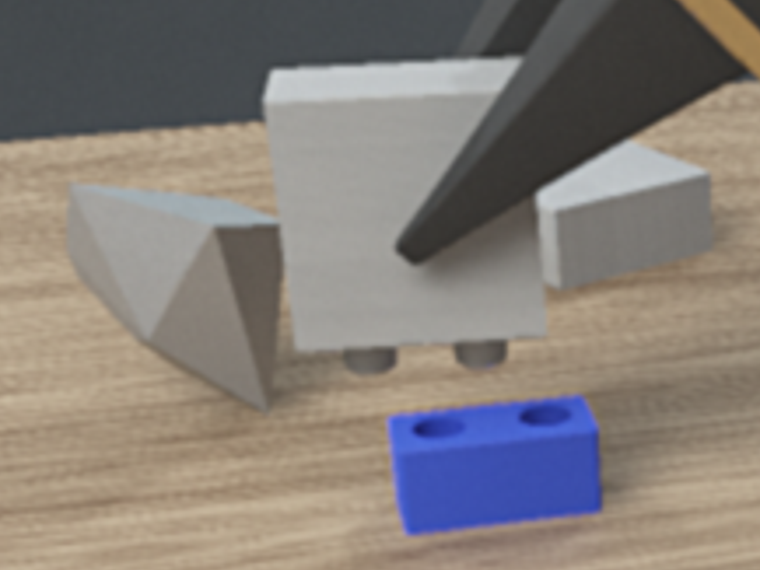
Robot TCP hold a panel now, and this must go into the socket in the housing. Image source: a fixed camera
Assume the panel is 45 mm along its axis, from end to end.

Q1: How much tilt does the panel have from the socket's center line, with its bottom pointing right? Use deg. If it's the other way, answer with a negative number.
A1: 0
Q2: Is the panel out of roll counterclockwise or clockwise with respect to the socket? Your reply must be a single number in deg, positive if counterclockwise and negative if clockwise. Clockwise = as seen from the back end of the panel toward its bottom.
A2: -7
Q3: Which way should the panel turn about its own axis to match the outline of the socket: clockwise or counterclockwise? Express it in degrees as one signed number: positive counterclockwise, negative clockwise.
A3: 7
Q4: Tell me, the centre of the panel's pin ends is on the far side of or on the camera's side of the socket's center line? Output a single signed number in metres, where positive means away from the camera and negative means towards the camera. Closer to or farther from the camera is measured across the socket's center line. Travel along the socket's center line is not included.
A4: -0.0019
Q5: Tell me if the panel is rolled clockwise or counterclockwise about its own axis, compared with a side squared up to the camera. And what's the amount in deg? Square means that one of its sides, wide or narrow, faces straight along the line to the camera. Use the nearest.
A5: clockwise, 3 degrees
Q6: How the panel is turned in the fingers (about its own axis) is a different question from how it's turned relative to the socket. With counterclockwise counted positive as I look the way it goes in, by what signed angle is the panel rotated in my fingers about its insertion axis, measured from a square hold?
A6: -7°
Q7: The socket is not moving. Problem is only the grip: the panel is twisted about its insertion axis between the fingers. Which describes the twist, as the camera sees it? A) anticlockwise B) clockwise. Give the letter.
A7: B
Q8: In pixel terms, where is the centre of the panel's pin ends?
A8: (426, 363)
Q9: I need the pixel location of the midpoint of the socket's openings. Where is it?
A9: (492, 422)
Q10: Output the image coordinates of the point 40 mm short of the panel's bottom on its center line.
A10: (401, 112)
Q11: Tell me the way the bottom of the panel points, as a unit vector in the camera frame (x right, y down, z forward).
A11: [0.02, 0.86, 0.51]
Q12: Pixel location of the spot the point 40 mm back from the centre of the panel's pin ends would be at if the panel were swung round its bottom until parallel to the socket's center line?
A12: (402, 111)
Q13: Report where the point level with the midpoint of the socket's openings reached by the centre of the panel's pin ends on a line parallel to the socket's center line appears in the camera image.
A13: (433, 431)
